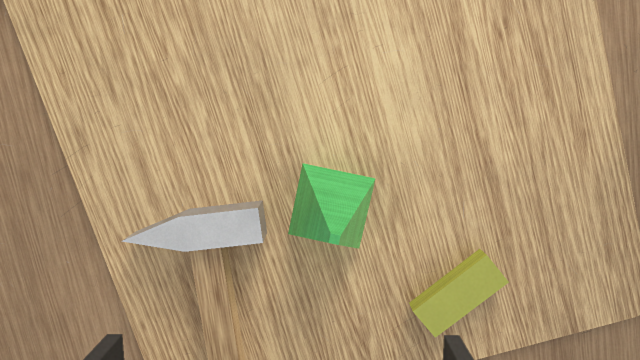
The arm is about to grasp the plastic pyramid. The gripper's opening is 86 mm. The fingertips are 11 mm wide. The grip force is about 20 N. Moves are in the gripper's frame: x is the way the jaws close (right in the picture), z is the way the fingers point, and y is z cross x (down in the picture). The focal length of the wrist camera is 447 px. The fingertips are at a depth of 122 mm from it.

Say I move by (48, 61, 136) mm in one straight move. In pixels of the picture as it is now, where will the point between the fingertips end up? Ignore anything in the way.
(385, 323)

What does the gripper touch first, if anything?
Nothing
